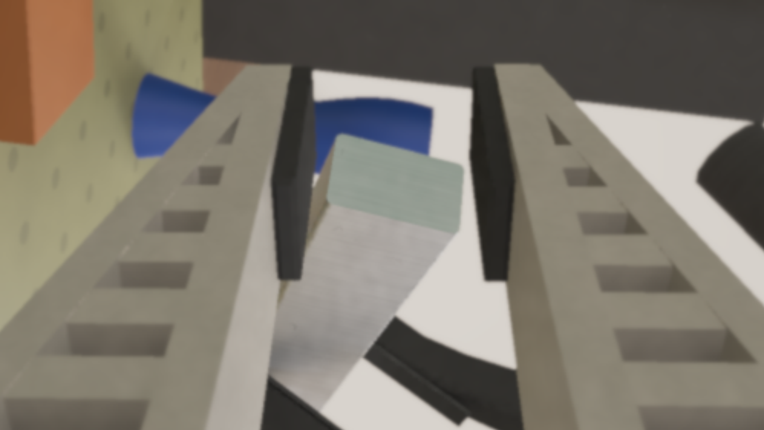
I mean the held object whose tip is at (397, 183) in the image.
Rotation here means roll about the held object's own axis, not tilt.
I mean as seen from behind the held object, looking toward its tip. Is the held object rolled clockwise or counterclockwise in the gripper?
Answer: clockwise
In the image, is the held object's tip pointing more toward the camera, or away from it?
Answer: toward
